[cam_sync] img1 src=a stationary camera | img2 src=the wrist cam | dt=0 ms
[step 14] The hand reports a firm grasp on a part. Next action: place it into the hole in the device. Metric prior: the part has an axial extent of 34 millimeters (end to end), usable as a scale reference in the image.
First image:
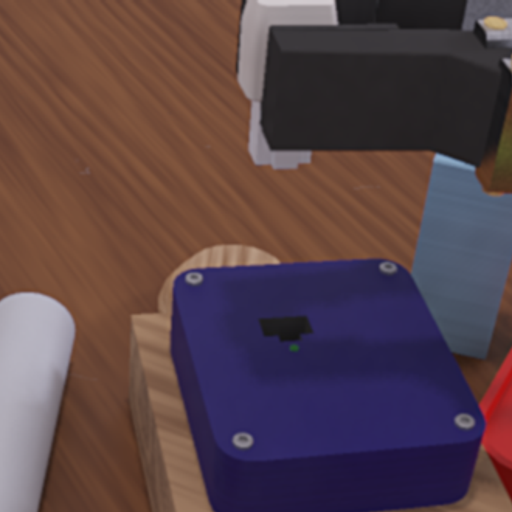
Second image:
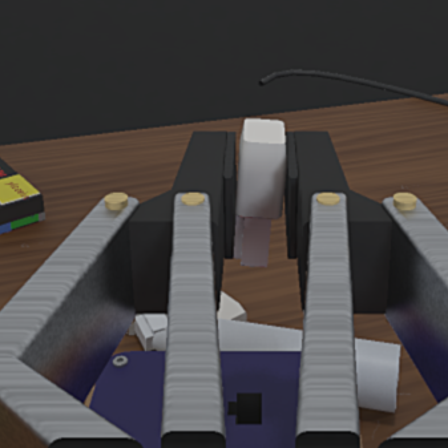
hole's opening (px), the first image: (285, 326)
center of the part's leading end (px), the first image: (279, 157)
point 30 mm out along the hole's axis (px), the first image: (299, 217)
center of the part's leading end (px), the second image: (254, 254)
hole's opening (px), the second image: (248, 408)
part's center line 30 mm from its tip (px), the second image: (263, 147)
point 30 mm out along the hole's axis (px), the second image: (248, 314)
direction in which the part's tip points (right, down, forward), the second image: [-0.08, 0.94, 0.34]
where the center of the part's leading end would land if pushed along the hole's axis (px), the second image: (254, 393)
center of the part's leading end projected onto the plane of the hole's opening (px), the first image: (260, 323)

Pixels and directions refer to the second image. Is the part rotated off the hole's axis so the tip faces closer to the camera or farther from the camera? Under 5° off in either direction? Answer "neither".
neither

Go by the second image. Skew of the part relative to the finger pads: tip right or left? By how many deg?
left, 4°

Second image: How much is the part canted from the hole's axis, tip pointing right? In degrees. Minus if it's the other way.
-4

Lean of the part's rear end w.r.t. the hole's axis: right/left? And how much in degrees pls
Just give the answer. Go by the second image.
right, 4°

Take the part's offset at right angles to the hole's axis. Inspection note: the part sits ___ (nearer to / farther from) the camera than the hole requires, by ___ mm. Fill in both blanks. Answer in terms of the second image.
Farther from, 5.6 mm

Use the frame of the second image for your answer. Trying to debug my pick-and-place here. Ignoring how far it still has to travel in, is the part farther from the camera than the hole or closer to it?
Farther

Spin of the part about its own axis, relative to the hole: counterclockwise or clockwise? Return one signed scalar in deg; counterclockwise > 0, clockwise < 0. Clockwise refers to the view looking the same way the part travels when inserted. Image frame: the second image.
0

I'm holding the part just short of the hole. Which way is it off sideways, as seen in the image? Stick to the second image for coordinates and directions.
Right.

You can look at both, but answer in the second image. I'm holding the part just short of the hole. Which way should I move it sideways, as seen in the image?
Left.

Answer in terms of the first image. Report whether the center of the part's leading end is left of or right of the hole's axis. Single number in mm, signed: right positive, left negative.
-5.9

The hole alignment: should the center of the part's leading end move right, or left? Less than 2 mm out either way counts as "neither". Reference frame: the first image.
right

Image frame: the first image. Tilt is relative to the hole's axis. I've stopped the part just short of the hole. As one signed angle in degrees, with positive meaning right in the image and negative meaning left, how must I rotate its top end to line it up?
2°

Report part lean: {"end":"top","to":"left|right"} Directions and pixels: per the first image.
{"end":"top","to":"left"}
